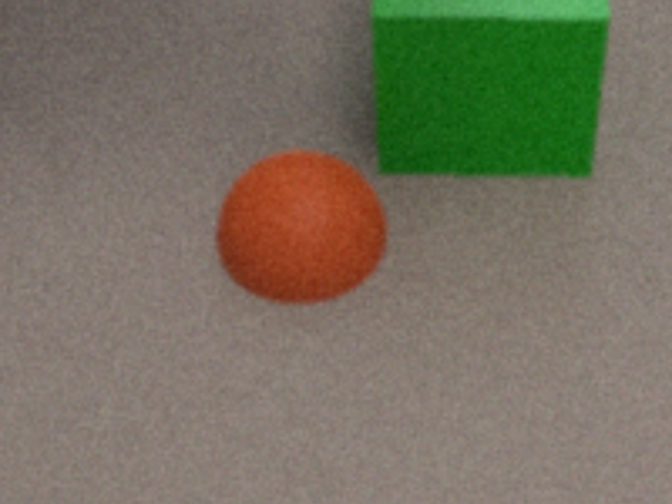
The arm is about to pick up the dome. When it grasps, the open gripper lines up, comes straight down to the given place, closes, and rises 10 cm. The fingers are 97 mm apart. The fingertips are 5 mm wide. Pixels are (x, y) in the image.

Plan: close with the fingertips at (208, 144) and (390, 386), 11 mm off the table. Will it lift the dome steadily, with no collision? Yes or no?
No
